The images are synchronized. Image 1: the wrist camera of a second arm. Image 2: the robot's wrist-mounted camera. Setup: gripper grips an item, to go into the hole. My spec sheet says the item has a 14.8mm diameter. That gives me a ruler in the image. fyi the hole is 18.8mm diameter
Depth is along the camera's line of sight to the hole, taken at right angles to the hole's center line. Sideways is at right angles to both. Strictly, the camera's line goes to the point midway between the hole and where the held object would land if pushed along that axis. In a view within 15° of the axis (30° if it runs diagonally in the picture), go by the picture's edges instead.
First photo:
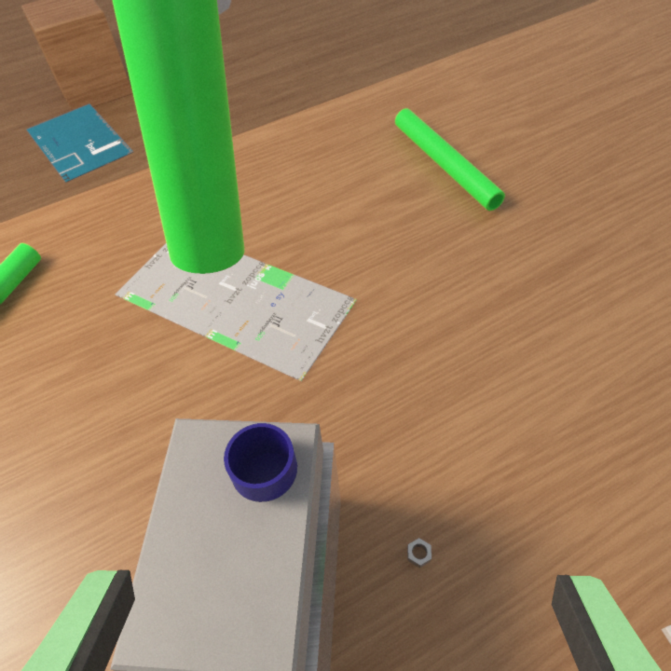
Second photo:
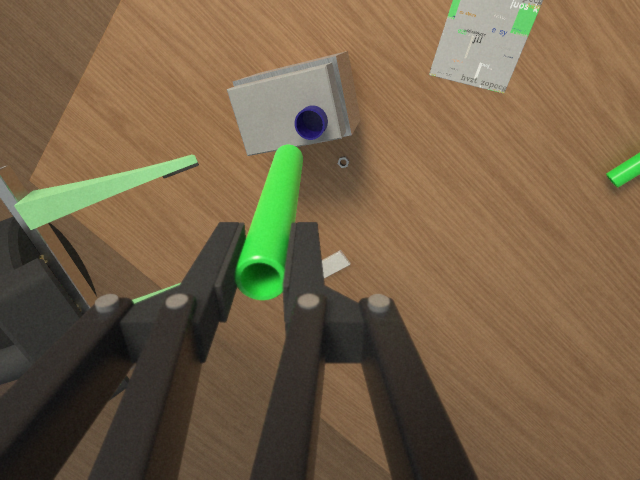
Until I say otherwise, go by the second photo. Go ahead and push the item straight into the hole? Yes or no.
No. Tilt the item's tail end 12° to the left, pivoting on its leading end. Move the item 0.0076 m to the left. Then guide it straight in.
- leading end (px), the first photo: (207, 251)
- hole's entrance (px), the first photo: (258, 454)
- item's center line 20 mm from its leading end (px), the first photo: (191, 156)
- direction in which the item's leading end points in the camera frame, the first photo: [-0.02, 0.73, 0.68]
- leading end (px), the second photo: (288, 158)
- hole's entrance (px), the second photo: (309, 124)
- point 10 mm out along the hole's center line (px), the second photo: (306, 127)
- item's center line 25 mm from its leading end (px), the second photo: (285, 175)
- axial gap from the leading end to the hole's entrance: 0.0800 m
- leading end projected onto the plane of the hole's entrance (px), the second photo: (320, 124)
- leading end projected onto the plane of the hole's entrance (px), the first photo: (267, 432)
